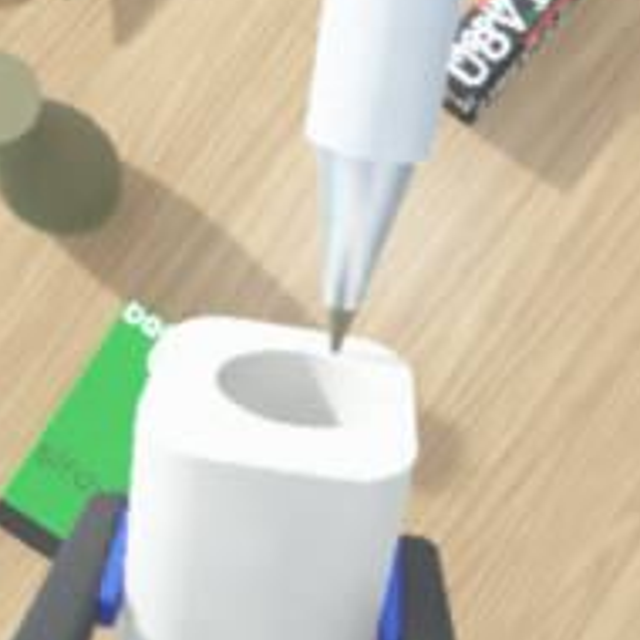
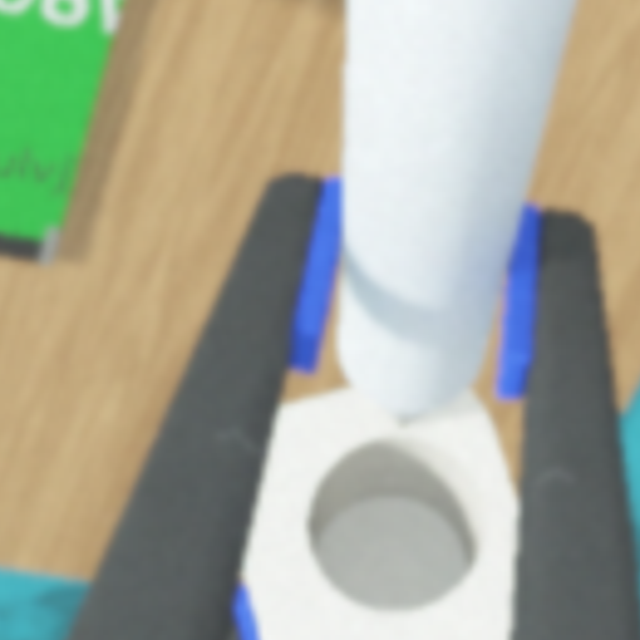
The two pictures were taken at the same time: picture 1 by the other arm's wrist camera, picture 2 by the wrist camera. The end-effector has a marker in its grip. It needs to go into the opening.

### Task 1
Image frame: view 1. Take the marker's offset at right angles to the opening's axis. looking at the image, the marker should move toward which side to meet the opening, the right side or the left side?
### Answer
the left side
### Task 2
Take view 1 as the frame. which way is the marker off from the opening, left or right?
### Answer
right
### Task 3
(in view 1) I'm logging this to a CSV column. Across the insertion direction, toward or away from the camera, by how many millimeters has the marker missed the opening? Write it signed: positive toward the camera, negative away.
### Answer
-10.9
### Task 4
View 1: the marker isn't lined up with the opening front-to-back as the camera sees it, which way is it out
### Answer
back, away from the camera
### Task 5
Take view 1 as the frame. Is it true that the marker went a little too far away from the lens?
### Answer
Yes
